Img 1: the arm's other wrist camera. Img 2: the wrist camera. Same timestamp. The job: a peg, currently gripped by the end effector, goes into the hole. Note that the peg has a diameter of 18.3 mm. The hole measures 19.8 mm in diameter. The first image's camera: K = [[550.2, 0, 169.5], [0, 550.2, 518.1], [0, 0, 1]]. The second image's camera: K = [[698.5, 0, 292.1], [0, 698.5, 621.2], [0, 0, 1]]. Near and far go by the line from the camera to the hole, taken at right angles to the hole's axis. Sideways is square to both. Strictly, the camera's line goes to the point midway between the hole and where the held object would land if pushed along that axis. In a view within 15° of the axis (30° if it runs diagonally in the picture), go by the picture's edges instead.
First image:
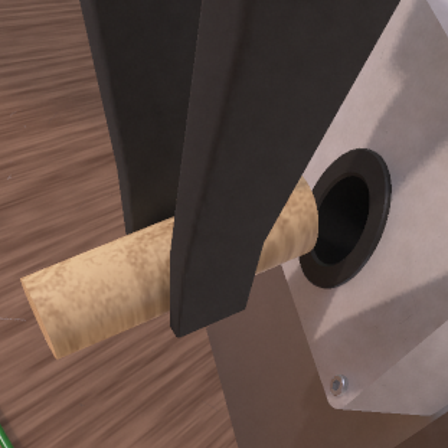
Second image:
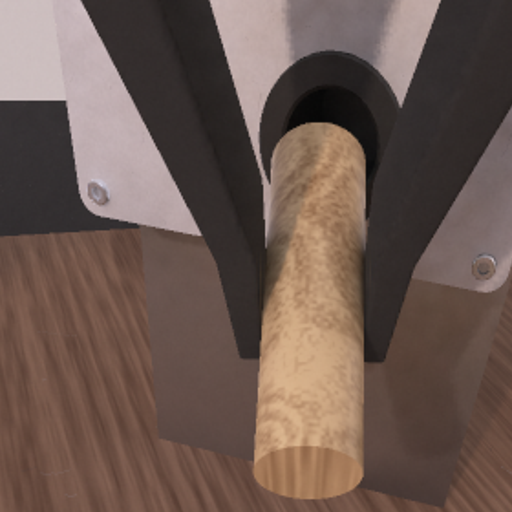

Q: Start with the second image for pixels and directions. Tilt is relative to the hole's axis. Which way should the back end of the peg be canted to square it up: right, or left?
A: It should be canted left.
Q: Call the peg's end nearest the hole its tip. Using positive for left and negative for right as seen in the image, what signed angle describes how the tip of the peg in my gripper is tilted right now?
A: 13°
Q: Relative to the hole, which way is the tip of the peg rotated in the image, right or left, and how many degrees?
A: Left, 13 degrees
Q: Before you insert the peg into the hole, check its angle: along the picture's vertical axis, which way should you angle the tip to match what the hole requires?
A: Down
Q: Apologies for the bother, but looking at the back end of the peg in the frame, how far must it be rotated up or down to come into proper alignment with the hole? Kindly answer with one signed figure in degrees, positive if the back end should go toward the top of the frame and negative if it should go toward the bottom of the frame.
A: +26°
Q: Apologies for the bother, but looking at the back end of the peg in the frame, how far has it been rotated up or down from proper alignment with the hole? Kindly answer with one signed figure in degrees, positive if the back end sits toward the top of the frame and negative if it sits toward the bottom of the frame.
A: -26°
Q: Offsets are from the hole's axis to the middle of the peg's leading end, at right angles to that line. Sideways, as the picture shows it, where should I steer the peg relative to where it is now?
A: Further left
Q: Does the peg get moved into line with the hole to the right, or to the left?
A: left
